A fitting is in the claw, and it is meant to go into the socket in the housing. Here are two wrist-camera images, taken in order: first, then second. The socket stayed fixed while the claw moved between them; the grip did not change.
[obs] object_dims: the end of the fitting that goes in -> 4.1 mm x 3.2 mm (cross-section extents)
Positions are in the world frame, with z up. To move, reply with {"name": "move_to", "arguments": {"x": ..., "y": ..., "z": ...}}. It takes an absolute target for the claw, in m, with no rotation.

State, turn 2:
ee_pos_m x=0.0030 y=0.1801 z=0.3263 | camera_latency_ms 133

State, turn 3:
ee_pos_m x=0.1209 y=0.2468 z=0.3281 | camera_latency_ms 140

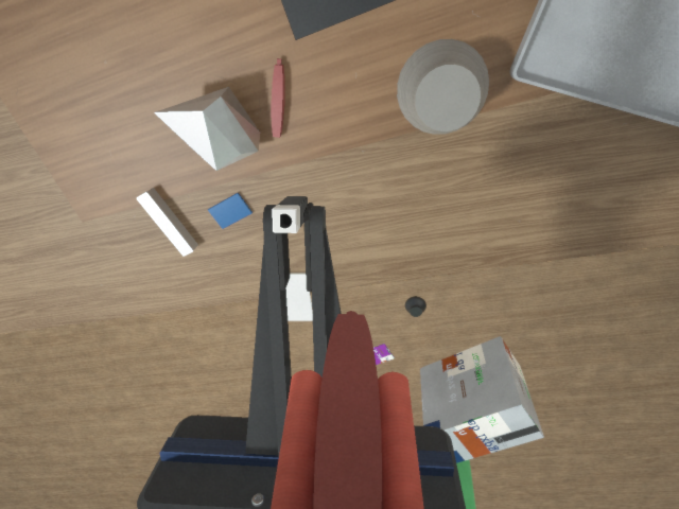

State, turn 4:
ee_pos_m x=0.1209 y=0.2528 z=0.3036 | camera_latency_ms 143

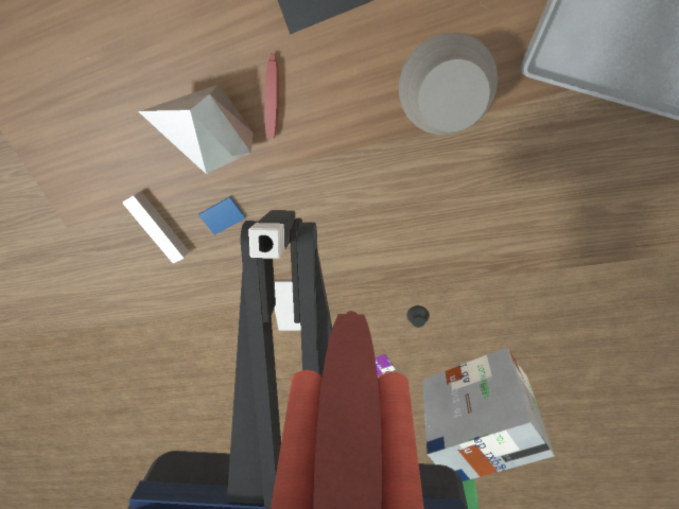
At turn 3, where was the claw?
x=0.1209 y=0.2468 z=0.3281

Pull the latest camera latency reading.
143 ms
